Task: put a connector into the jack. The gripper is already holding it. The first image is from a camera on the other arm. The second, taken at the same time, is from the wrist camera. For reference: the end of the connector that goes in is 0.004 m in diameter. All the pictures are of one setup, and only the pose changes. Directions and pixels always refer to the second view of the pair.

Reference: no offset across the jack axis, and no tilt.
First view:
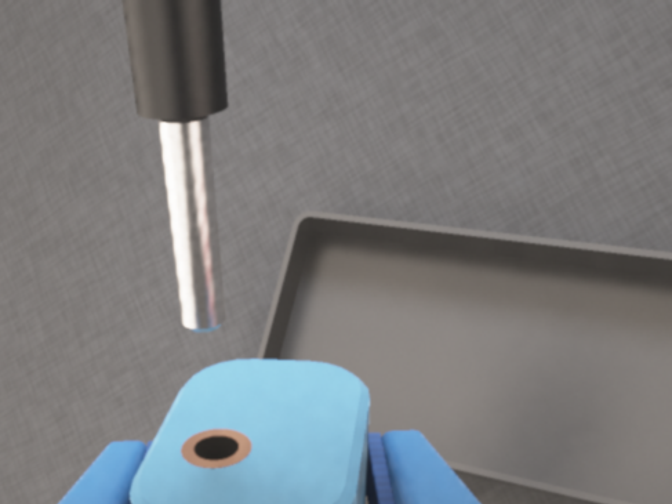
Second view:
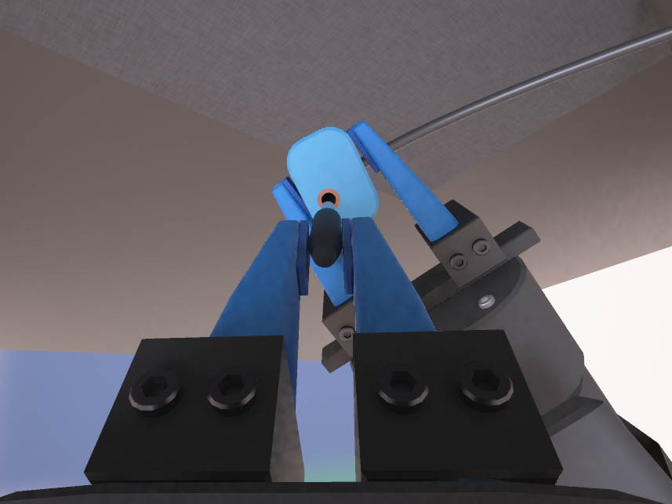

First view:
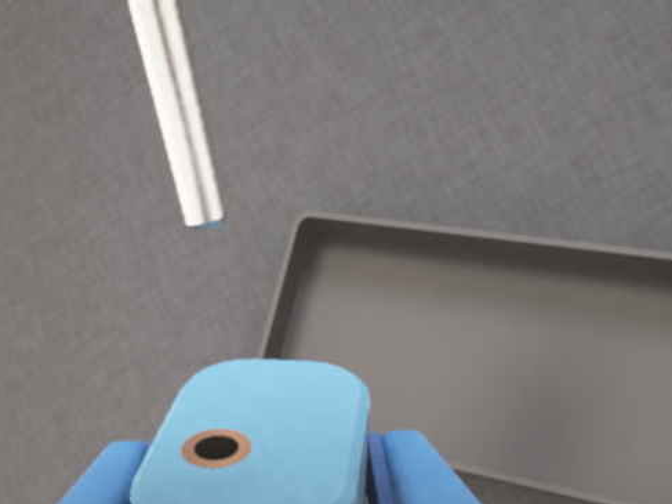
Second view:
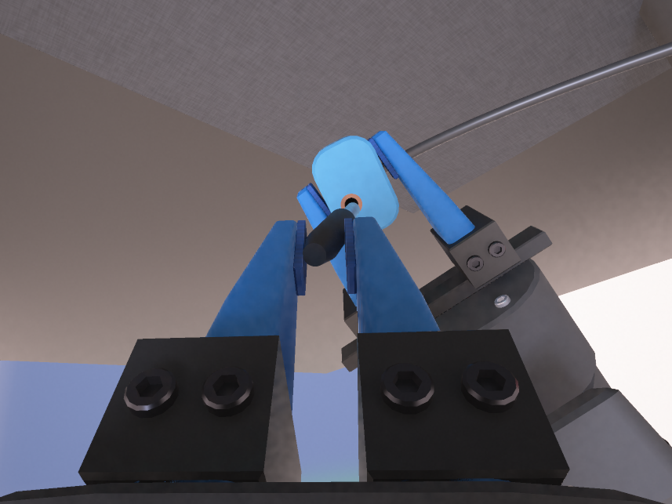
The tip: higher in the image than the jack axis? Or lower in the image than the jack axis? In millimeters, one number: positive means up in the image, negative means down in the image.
2.2
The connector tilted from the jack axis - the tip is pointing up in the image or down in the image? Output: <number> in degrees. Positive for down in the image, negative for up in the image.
-1
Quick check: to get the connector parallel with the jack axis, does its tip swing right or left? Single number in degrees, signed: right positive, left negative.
-11

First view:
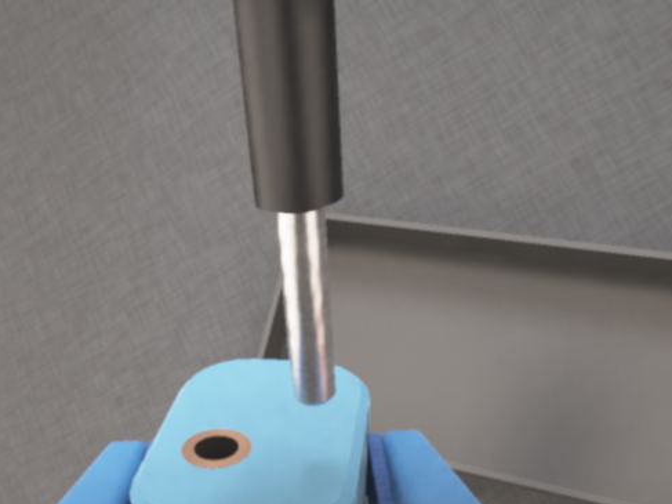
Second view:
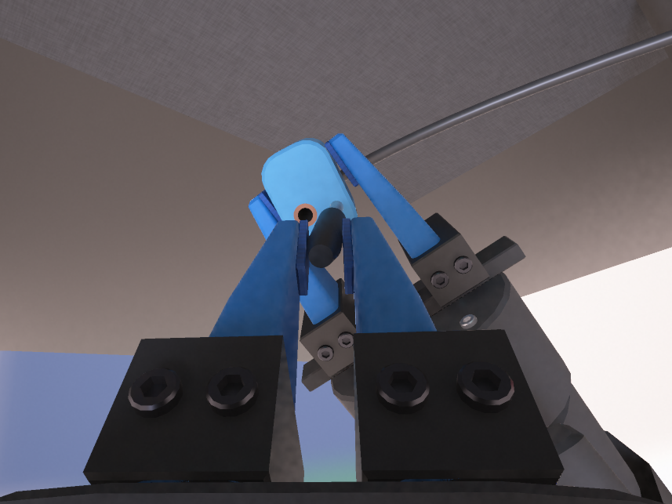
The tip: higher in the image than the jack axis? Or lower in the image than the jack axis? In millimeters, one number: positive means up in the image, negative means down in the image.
3.9
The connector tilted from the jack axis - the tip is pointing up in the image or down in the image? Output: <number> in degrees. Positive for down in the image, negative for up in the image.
0
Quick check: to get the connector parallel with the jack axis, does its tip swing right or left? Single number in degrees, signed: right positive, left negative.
-4
